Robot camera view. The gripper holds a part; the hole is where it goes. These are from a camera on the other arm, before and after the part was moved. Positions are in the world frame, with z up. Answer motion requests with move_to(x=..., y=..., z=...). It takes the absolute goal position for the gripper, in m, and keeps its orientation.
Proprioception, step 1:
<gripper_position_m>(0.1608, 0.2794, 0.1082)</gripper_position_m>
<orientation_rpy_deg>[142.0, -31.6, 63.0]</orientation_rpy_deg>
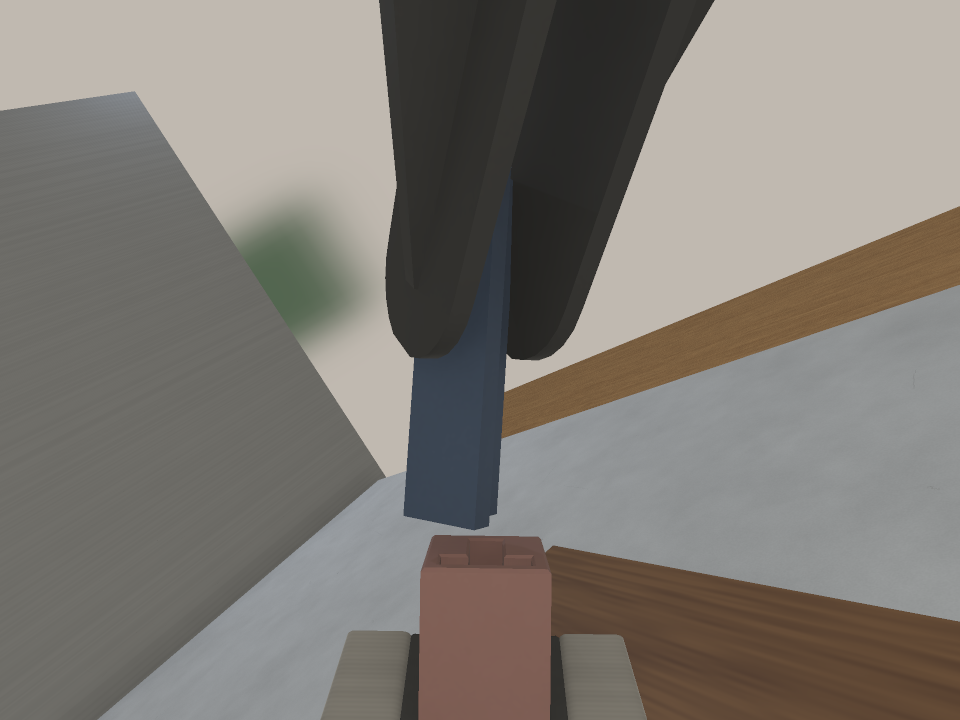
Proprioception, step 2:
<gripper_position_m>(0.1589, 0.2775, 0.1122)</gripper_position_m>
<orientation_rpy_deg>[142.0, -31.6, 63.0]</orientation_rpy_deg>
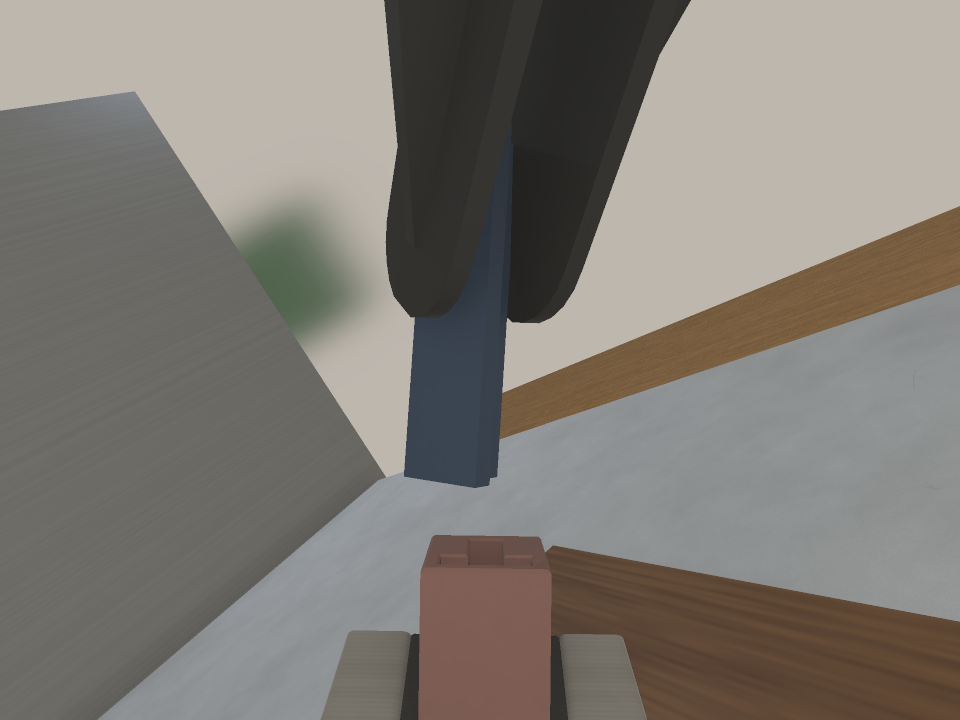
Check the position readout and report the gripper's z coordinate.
0.1122
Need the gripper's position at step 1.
(0.1608, 0.2794, 0.1082)
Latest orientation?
[142.0, -31.6, 63.0]
